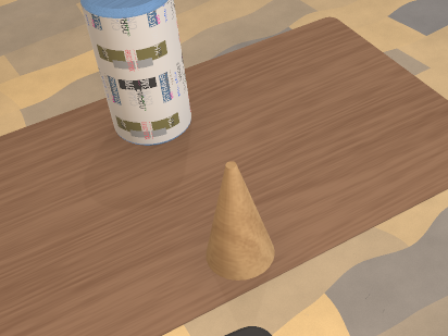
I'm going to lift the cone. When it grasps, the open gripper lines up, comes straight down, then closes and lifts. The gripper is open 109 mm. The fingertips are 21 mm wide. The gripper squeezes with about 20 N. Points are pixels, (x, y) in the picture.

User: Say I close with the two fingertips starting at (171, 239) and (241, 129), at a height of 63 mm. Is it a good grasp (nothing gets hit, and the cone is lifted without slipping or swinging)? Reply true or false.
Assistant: false
